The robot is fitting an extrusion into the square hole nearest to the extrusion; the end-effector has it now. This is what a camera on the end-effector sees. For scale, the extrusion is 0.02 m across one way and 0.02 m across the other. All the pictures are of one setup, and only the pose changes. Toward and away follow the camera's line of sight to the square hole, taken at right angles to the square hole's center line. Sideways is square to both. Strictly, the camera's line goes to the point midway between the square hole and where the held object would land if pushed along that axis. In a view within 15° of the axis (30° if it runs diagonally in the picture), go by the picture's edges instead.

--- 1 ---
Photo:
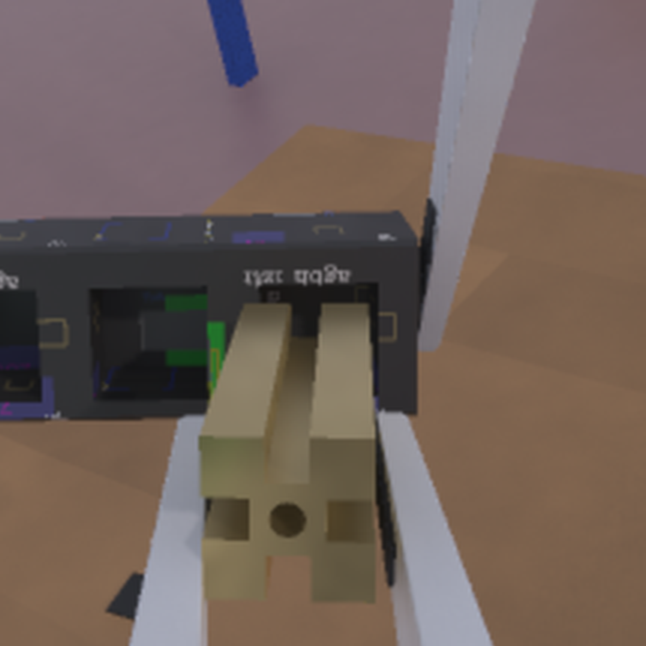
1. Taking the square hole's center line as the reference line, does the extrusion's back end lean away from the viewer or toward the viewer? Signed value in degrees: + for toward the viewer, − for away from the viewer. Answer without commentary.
+2
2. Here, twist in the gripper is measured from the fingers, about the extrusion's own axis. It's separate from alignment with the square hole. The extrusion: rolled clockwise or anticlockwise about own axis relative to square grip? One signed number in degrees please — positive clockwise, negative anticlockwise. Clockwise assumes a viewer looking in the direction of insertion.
0
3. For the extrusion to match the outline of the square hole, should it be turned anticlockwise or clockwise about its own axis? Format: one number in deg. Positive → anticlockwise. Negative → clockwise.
0

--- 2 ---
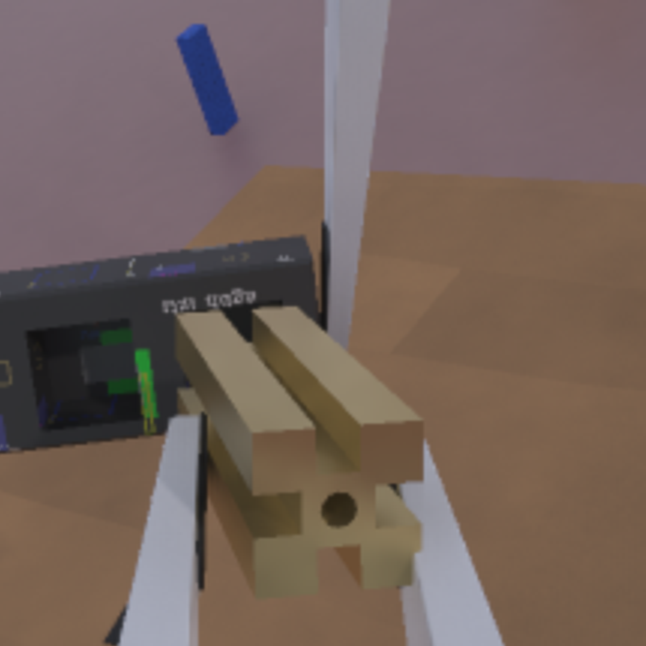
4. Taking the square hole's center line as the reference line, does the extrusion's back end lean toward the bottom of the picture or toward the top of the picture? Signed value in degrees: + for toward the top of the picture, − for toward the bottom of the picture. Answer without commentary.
+1
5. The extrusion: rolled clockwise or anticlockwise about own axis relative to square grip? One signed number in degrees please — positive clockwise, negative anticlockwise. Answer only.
0
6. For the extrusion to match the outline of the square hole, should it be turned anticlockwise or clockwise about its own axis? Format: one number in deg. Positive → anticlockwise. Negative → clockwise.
+6

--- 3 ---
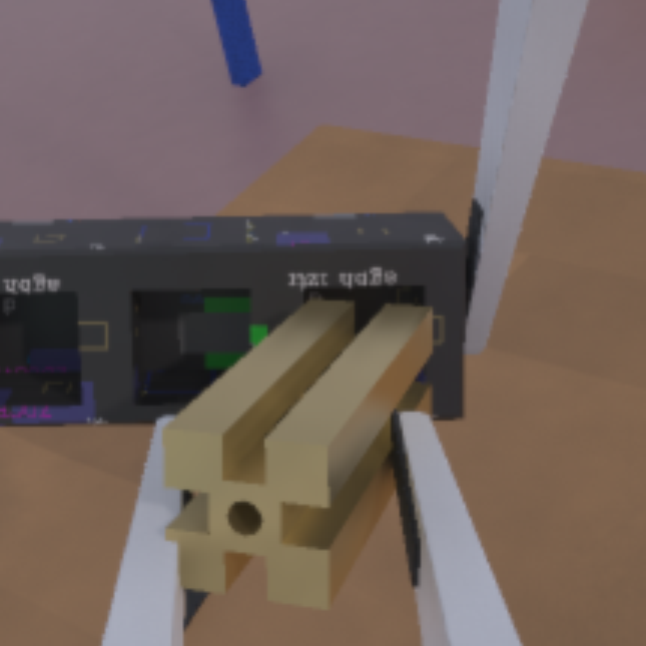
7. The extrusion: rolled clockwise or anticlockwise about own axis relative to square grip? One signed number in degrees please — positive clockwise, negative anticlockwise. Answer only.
0
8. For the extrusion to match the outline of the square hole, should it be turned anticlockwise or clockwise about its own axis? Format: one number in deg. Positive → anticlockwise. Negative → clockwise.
0

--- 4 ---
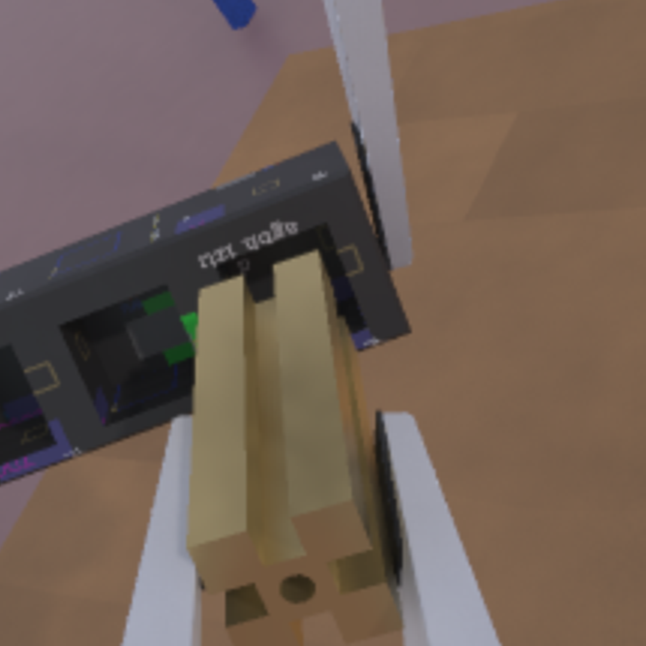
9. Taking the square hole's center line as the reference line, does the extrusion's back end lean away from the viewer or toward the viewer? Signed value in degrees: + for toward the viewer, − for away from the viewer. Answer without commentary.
-11
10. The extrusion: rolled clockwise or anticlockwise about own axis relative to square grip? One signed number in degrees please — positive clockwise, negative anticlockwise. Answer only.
-19
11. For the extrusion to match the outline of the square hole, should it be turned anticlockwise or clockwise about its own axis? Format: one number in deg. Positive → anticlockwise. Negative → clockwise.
+1

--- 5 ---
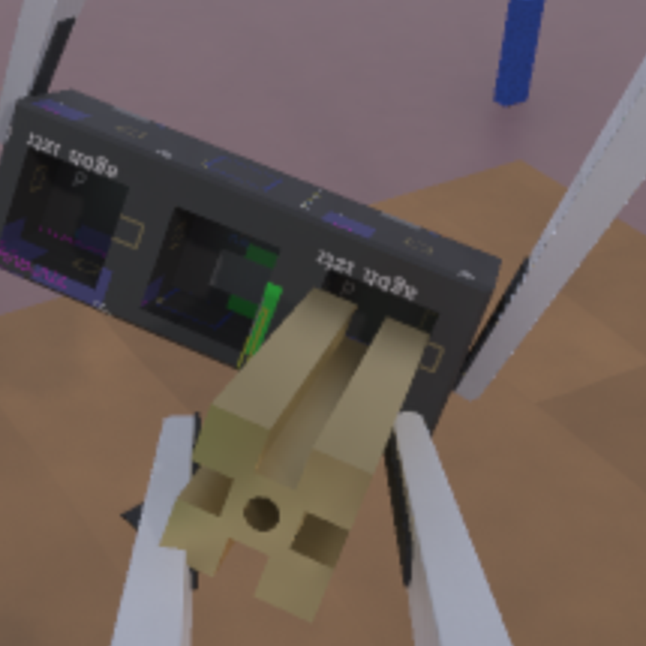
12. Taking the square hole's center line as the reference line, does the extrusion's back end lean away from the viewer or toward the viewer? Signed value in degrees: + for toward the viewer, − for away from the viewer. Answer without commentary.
0
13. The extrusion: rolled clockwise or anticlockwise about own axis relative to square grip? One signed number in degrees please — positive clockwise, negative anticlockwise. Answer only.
+21
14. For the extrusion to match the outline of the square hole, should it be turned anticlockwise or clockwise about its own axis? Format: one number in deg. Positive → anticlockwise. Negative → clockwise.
0

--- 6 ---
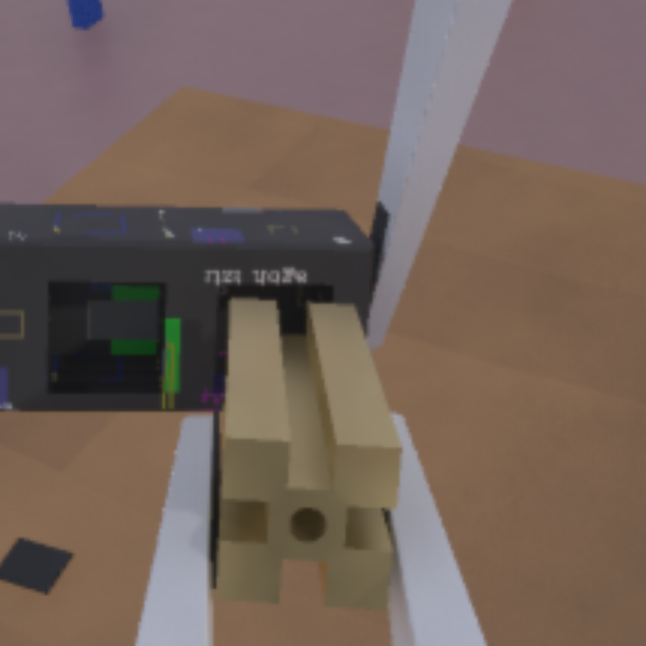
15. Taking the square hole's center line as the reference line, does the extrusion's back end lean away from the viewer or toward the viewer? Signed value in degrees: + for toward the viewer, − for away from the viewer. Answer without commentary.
+5
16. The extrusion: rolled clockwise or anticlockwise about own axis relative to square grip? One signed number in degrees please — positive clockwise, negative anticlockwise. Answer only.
+5
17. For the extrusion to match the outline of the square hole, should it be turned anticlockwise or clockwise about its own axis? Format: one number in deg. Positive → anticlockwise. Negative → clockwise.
+1

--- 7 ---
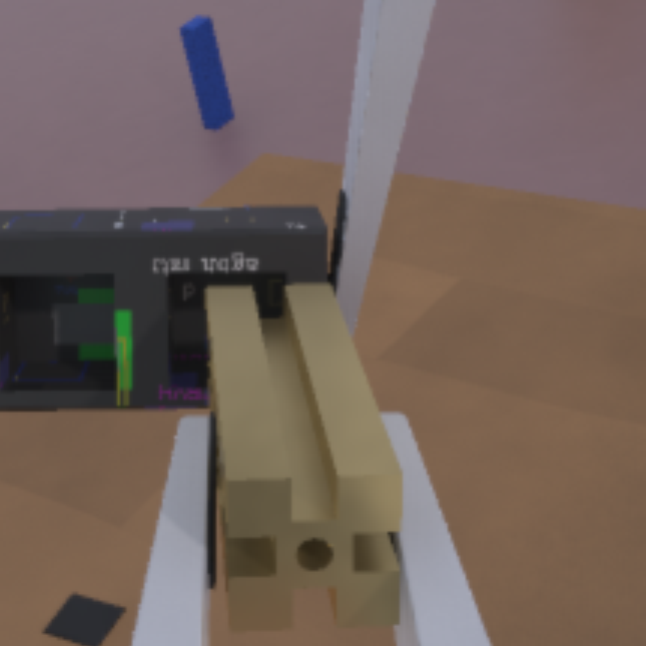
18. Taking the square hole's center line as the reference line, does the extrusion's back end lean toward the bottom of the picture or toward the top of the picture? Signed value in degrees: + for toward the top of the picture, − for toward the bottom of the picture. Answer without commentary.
-8
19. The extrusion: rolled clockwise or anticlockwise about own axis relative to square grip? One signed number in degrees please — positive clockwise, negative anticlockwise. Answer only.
0
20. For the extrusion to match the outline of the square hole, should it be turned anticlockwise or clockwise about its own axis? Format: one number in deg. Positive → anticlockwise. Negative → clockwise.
0

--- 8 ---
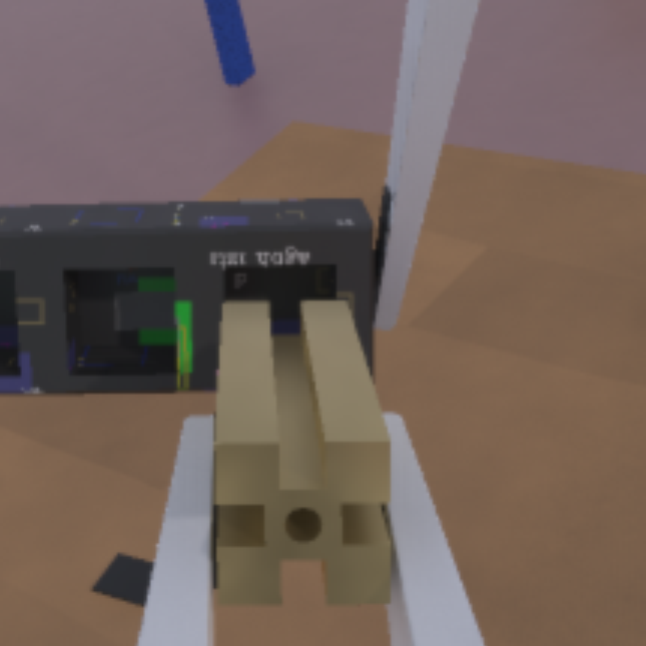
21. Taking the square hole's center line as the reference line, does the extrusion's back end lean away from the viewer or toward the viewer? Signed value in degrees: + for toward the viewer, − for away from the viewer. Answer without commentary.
0
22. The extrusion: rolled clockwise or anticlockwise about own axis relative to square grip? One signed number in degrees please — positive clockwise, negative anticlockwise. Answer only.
0
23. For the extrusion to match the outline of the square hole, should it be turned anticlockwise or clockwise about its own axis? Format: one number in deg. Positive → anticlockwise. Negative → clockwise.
0
